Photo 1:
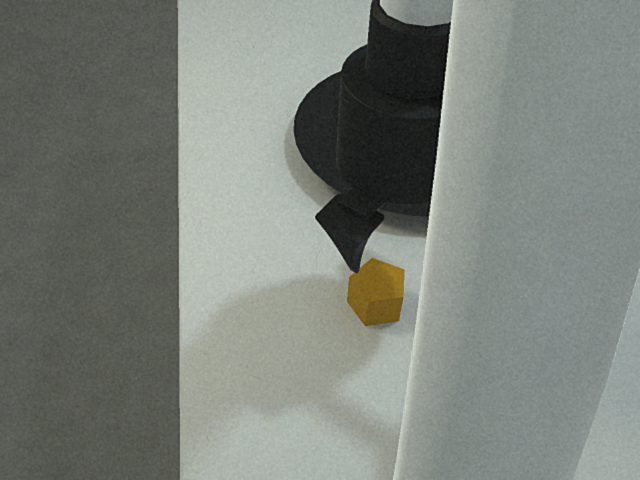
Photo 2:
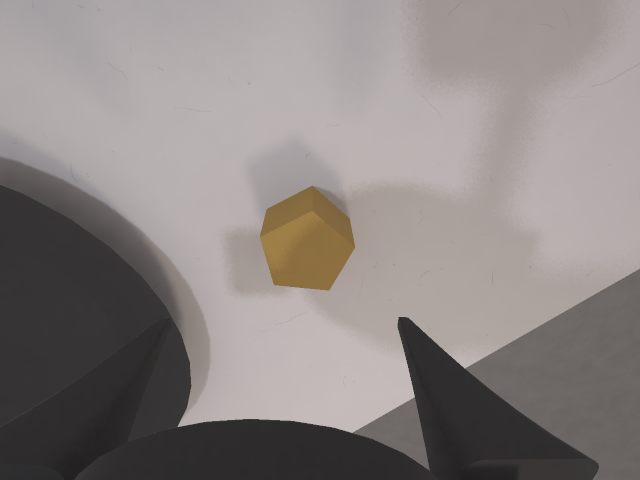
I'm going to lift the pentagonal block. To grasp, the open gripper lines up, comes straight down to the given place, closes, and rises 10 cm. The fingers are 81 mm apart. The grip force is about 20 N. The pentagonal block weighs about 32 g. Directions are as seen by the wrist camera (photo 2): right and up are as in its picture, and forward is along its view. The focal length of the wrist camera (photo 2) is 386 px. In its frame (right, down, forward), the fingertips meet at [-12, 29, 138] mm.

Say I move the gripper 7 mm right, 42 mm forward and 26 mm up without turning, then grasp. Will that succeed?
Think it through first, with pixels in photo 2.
Open fingertips: [220, 247] and [394, 247]
Their height above the table: 23 mm
Way in: clear.
The fingers overlap it by 6 mm from their tips.
Width at the pads: 40 mm
Once gripped, the pads press on it about 20° from head-on.
Weight: about 32 g
Center of mass: [306, 239], 1 mm horizontally from the middle of where it's gripped
The pads can hold that.
Answer: Yes

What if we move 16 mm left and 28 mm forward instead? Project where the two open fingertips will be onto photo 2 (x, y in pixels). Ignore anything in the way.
[158, 308] and [346, 307]

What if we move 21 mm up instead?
[171, 263] and [397, 263]

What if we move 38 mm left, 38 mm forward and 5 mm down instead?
[120, 315] and [298, 314]

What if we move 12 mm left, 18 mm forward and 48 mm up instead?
[159, 193] and [359, 194]

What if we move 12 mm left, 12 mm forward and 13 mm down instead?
[153, 349] and [362, 348]

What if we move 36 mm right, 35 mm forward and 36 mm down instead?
[281, 386] and [461, 385]

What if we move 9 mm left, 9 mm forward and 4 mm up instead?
[156, 307] and [369, 306]
